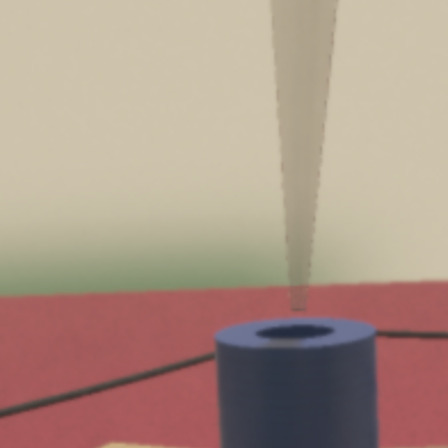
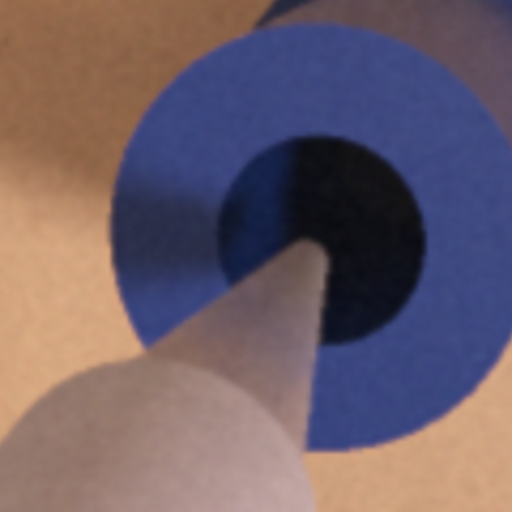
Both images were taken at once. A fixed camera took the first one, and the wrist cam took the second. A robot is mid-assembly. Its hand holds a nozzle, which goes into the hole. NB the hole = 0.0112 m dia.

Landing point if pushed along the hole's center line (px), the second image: (313, 253)
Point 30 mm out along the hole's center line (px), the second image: (237, 325)
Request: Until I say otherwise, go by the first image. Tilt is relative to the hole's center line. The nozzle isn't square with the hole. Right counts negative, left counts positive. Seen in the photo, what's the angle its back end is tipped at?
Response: -3.3°
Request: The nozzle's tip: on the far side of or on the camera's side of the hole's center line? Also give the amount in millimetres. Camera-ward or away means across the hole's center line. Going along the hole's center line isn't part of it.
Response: 0.5 mm to the camera's side
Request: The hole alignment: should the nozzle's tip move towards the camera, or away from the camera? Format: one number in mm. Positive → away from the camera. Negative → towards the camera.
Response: 0.5
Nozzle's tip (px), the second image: (306, 261)
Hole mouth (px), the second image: (321, 241)
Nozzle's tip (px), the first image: (298, 310)
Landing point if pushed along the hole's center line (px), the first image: (299, 332)
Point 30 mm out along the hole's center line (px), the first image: (286, 115)
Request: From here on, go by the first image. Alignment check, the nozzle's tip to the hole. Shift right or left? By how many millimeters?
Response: 0.6 mm left
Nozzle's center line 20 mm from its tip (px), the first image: (300, 165)
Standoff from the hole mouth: 3.2 mm
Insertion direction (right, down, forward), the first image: [0.04, 0.98, 0.18]
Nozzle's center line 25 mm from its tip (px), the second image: (245, 364)
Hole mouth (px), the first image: (295, 332)
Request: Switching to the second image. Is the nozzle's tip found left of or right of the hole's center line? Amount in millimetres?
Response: 0.4 mm left
